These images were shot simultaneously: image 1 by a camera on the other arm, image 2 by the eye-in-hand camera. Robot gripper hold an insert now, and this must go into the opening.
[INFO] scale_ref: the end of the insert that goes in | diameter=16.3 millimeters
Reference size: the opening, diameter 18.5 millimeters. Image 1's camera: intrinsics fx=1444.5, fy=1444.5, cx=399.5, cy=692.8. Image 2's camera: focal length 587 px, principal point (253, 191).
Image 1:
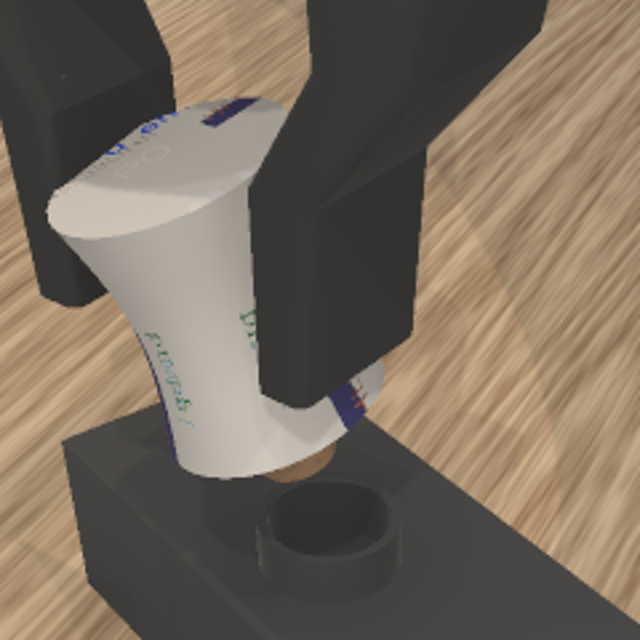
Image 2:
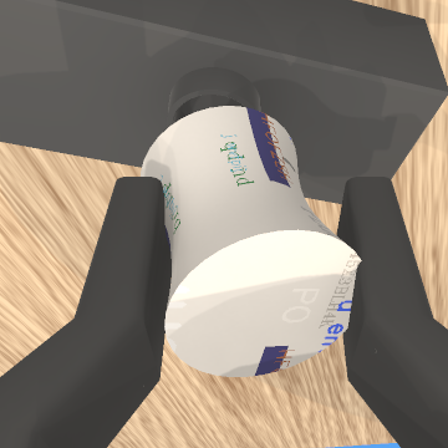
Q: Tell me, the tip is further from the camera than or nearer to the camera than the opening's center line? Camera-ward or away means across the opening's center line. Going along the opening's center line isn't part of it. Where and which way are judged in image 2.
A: Nearer
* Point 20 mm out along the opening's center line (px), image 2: (209, 191)
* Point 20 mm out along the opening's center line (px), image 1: (325, 402)
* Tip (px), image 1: (300, 458)
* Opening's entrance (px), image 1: (328, 516)
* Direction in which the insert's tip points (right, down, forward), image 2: [-0.25, -0.59, 0.77]
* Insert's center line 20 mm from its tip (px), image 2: (232, 209)
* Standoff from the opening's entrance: 13.4 mm
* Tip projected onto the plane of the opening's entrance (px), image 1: (303, 532)
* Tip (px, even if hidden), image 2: (211, 150)

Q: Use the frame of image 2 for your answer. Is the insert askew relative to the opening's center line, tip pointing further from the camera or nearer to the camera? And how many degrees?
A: 13 degrees further

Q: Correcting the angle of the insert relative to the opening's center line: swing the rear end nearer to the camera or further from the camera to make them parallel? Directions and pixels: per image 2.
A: Further

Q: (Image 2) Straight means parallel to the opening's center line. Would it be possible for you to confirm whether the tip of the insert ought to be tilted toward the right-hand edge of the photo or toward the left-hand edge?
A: It ought to be tilted toward the right-hand edge.
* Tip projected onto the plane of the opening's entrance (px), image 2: (214, 108)
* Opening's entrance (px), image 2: (213, 126)
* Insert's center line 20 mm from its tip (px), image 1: (246, 339)
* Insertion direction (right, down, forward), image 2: [0.00, -0.75, 0.66]

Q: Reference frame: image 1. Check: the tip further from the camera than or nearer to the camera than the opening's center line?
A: Nearer
